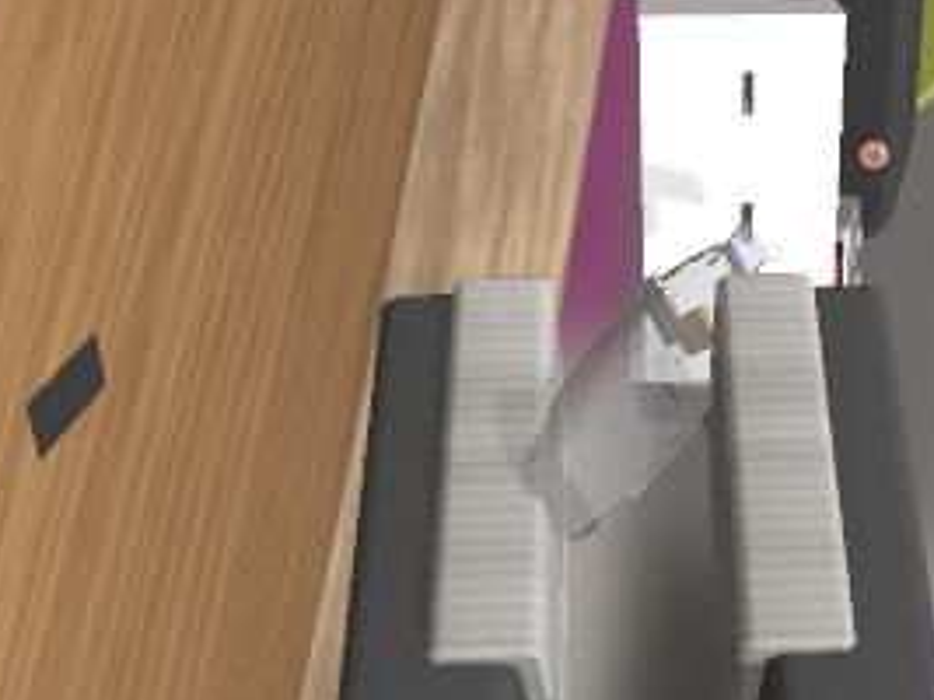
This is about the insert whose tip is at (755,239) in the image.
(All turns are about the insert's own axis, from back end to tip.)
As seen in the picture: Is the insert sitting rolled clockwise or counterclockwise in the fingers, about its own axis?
counterclockwise
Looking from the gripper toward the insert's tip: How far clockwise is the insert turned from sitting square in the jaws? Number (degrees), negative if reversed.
-30
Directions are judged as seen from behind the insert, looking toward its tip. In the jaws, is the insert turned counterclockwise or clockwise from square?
counterclockwise
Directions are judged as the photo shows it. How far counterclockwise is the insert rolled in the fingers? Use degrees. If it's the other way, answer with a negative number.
30
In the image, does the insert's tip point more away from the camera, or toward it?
away
